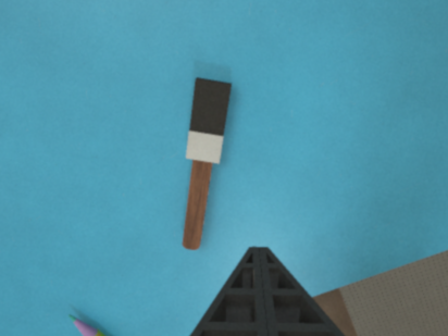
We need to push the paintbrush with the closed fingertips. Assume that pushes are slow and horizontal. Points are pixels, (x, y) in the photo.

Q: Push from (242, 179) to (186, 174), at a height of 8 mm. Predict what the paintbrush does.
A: It slides, and turns clockwise by about 20° (seen from above).
